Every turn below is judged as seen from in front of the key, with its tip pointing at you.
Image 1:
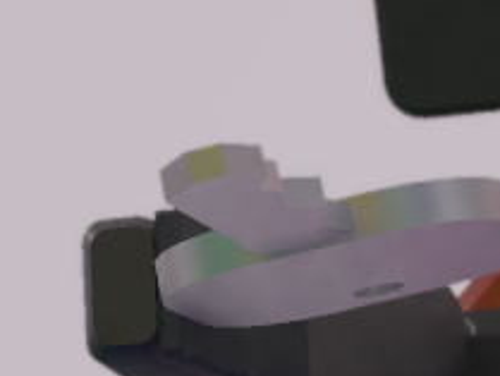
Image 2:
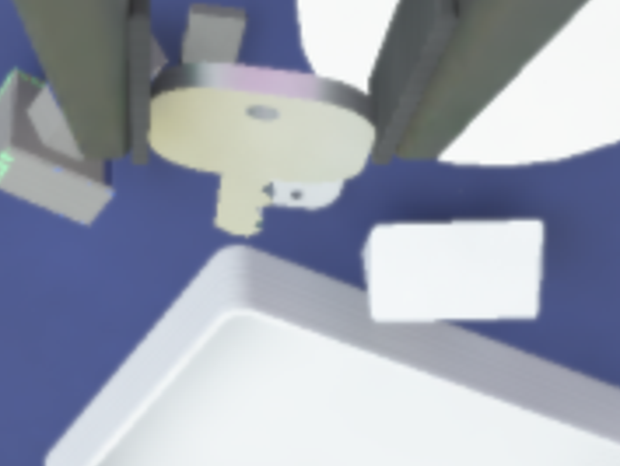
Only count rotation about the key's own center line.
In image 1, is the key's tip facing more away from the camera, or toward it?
toward
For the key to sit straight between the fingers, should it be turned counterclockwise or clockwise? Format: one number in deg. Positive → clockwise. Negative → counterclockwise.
8
